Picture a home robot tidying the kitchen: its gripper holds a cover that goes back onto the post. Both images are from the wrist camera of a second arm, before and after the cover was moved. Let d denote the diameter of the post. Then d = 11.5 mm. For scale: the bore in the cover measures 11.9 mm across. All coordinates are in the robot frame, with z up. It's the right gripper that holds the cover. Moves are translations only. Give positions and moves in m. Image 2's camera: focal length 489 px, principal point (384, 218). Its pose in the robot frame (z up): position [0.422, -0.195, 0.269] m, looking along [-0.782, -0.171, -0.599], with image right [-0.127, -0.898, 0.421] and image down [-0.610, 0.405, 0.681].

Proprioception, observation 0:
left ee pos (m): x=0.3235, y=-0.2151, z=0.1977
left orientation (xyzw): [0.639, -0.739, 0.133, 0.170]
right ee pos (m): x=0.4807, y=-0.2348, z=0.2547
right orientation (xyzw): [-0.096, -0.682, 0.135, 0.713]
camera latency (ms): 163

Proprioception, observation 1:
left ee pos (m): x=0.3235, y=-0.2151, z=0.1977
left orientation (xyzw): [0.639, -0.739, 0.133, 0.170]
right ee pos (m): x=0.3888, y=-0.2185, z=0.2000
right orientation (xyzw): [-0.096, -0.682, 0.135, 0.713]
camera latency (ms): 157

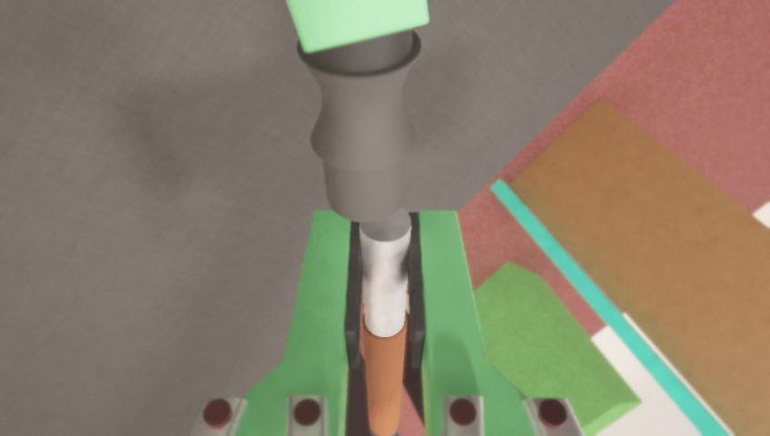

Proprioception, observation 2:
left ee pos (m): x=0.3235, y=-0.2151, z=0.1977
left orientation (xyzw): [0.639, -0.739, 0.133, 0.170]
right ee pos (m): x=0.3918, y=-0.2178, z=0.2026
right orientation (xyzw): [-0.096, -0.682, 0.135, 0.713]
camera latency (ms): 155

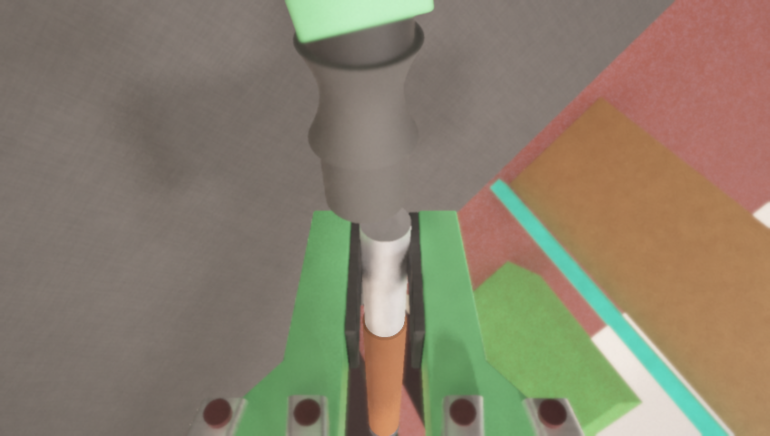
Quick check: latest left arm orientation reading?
[0.639, -0.739, 0.133, 0.170]
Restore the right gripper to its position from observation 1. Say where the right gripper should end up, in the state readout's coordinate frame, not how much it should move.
x=0.3888, y=-0.2185, z=0.2000
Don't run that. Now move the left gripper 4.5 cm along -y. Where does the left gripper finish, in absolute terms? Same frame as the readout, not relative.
x=0.3235, y=-0.2601, z=0.1977
